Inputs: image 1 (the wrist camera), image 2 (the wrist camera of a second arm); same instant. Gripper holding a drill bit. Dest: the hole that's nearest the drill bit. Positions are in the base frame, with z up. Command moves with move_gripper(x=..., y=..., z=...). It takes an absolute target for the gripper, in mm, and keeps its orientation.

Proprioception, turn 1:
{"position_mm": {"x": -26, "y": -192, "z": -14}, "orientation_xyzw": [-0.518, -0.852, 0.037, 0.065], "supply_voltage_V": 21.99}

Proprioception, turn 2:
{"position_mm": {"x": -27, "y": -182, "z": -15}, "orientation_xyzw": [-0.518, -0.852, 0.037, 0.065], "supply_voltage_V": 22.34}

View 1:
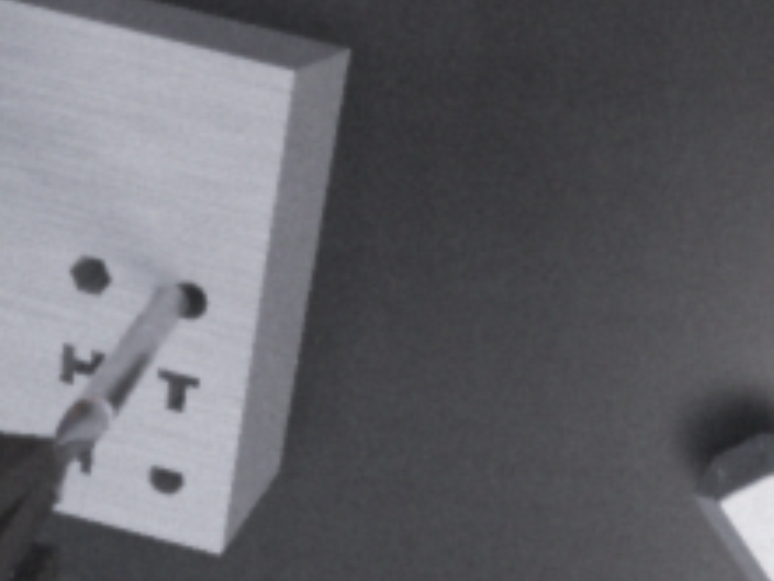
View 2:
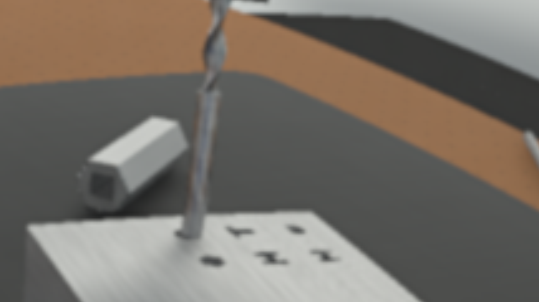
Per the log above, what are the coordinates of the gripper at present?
{"x": -27, "y": -182, "z": -15}

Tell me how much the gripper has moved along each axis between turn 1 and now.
{"x": -1, "y": 10, "z": -1}

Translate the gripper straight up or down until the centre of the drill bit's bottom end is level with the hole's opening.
move_gripper(x=-27, y=-182, z=-15)
